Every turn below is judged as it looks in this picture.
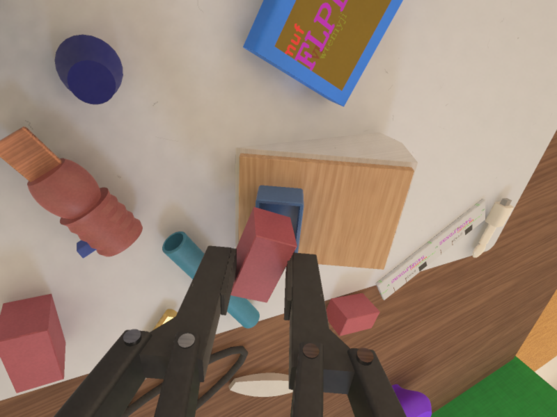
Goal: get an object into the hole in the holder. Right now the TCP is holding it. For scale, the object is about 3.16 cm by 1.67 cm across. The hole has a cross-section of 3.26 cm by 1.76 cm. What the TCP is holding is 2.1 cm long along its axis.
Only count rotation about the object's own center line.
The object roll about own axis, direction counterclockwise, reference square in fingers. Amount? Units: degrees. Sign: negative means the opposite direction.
-18.2
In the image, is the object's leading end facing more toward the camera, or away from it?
Away
